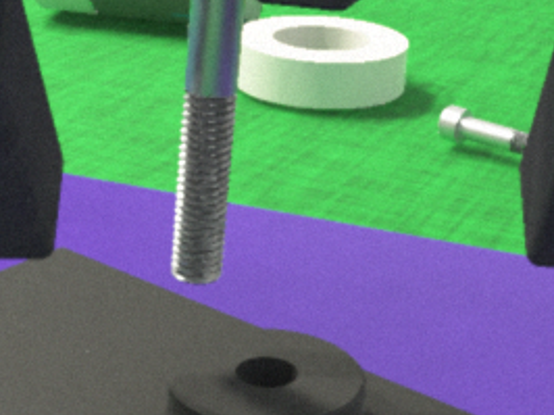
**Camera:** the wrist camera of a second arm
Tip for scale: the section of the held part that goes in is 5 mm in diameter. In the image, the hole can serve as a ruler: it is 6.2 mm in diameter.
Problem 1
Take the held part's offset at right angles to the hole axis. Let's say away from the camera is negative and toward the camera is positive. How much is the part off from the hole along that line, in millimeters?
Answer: -3.7 mm

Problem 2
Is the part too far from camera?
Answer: Yes

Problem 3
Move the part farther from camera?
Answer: No

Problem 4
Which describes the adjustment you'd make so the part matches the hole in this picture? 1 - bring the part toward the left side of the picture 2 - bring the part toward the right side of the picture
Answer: 2

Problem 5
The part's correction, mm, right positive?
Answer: 7.2 mm

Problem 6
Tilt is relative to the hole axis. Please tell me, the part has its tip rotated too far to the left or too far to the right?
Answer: Too far to the left.
